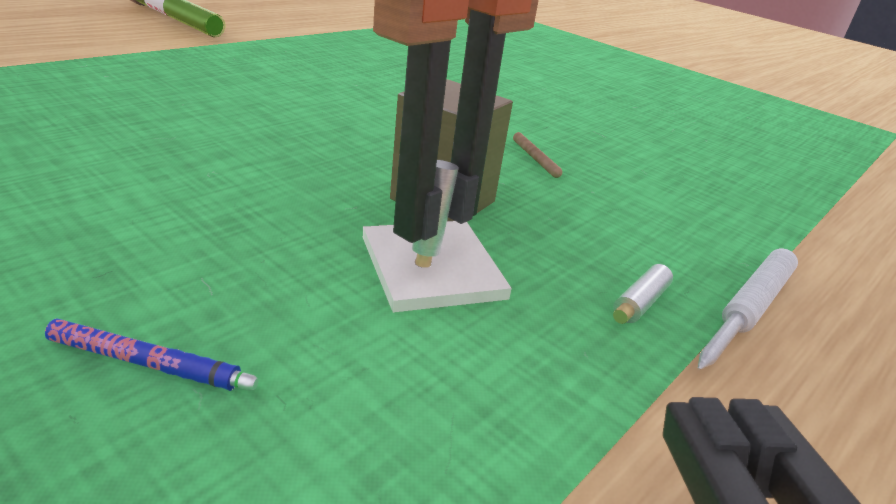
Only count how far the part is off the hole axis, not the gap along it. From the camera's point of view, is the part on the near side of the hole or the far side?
The near side.
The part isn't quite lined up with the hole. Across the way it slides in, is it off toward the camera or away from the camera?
toward
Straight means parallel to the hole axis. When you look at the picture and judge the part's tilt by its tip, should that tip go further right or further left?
The tip should go further right.
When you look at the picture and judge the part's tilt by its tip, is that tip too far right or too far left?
The tip is too far left.
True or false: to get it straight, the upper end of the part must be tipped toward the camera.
True
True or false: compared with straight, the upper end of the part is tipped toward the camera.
False
